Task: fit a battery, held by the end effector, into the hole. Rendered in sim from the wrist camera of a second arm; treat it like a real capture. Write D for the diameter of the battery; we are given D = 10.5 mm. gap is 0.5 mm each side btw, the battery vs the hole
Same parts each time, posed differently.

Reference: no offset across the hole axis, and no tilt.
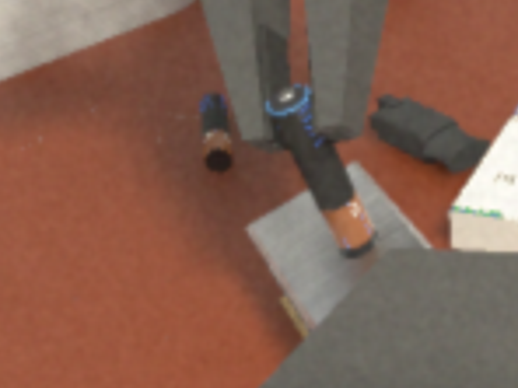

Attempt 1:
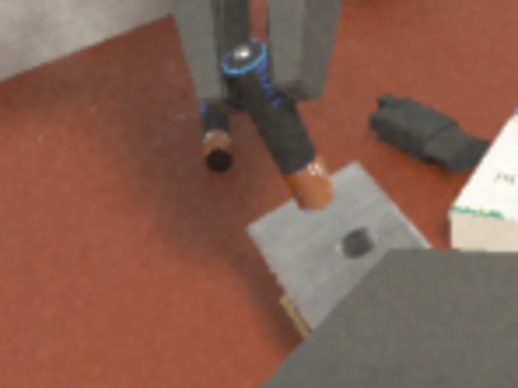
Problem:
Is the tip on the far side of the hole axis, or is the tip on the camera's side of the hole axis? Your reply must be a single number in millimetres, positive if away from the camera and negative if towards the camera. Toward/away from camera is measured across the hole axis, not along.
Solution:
+2.9

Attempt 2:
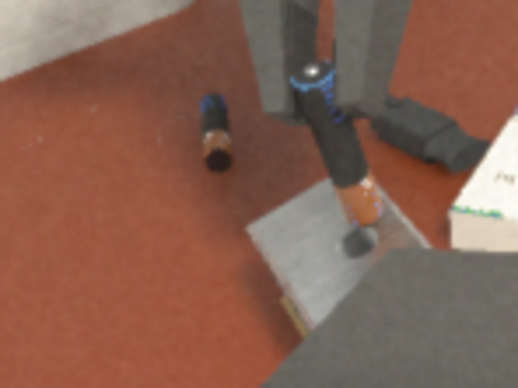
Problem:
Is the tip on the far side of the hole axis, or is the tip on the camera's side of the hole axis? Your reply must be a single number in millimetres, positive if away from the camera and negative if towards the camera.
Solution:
+8.3

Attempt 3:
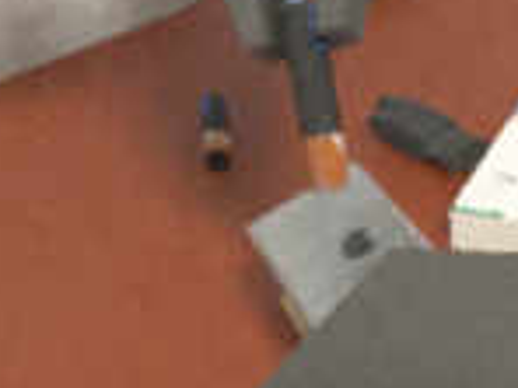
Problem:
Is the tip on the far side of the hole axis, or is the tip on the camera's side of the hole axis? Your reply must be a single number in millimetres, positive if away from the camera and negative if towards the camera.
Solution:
0.0

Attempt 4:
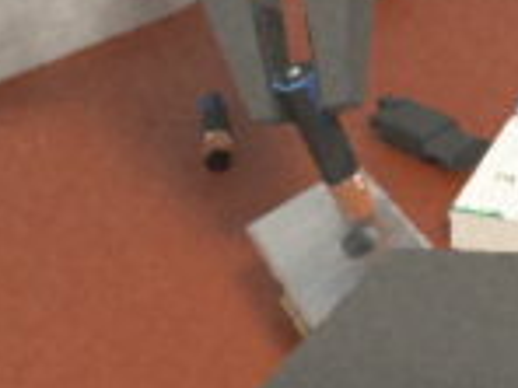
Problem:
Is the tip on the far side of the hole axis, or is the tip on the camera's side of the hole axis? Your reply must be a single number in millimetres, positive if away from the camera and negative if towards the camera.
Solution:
+12.4

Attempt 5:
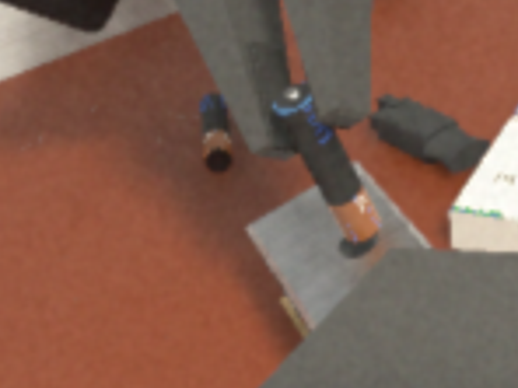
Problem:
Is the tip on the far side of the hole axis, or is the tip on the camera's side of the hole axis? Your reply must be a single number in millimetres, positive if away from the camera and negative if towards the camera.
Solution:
+4.3

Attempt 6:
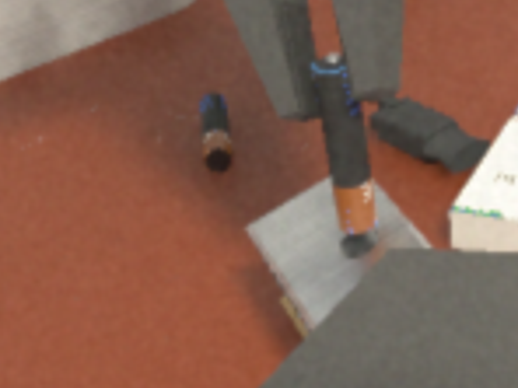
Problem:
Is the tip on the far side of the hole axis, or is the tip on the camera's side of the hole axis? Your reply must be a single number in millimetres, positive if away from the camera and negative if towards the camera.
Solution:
+4.4

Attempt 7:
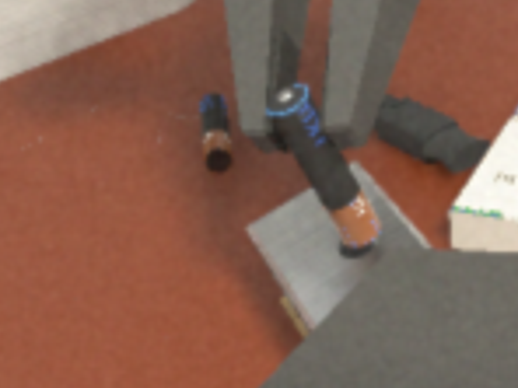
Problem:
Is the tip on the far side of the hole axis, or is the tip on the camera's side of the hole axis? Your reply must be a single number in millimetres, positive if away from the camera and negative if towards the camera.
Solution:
-1.1
